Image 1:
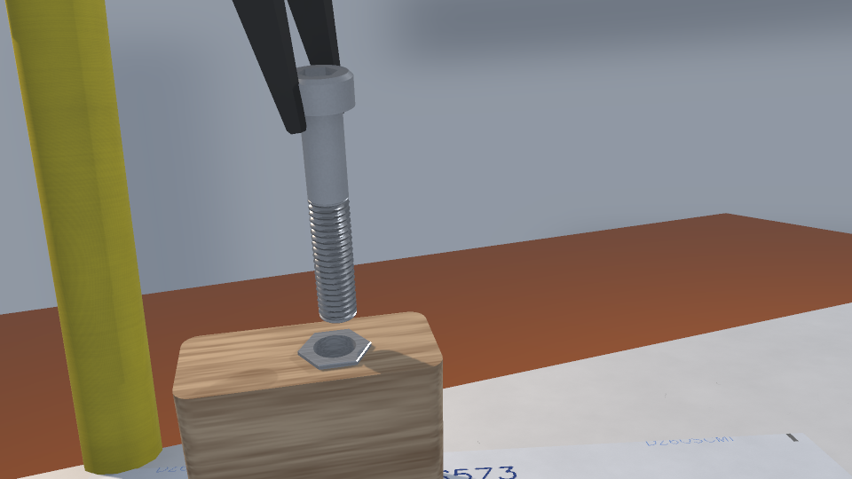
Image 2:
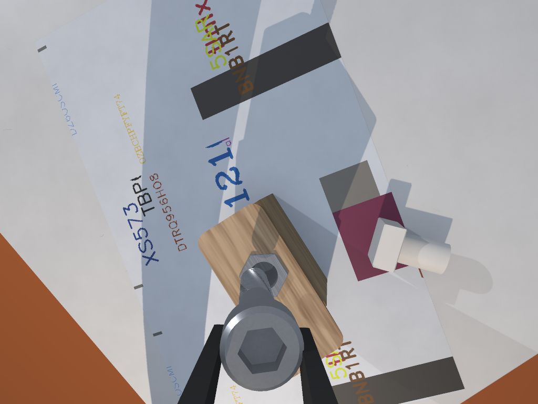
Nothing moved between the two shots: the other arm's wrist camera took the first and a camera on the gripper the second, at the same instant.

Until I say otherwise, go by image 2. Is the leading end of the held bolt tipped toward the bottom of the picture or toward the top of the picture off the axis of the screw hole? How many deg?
down, 1°
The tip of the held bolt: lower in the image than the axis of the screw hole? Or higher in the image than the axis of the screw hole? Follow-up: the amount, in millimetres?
0 mm
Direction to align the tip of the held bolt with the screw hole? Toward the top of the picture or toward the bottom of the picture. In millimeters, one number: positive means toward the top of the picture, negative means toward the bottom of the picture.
0
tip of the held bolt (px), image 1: (338, 313)
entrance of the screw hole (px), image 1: (334, 346)
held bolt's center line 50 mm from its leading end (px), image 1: (328, 202)
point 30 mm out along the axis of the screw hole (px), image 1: (329, 280)
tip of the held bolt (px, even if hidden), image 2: (254, 281)
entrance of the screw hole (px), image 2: (263, 276)
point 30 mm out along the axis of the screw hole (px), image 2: (263, 287)
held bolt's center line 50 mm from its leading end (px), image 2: (256, 304)
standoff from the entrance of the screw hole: 12 mm
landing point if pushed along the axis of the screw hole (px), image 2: (254, 276)
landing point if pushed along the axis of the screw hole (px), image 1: (339, 339)
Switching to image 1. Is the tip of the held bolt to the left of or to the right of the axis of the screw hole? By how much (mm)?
right, 2 mm
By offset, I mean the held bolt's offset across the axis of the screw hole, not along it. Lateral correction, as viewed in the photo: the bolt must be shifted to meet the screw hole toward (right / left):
Left
